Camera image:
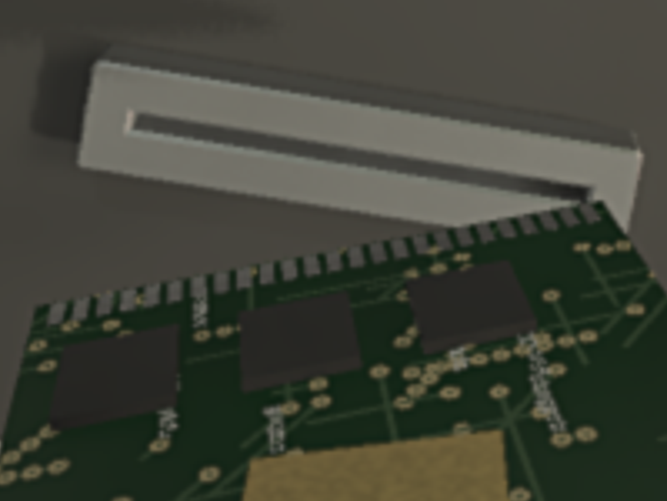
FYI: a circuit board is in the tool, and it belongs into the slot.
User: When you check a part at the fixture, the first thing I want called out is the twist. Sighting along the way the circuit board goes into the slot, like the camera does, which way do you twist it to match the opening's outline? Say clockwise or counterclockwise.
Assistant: clockwise

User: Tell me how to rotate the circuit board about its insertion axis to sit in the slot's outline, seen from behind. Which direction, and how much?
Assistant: Clockwise, 16 degrees

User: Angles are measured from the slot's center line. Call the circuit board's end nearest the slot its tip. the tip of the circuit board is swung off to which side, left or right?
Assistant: left

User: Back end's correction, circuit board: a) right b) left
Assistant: b

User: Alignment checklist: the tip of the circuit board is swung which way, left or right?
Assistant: left

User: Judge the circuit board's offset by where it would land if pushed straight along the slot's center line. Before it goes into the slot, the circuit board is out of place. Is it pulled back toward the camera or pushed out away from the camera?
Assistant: Pulled back

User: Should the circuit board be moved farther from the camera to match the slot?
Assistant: Yes

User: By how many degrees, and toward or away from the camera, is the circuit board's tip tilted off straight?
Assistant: 3 degrees, away from the camera.

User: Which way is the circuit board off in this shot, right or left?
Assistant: It's off to the left.

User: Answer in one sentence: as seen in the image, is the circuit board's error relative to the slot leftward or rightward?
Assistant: Its error is leftward.
